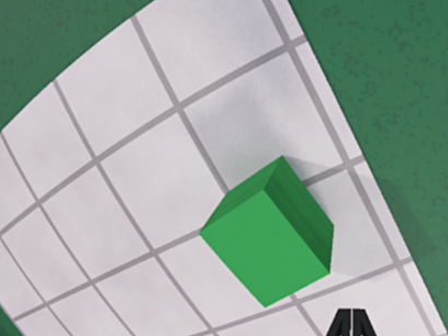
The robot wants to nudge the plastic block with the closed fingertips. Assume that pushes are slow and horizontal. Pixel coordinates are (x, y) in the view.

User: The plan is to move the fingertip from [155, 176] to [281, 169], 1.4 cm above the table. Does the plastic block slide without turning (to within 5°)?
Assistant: No.
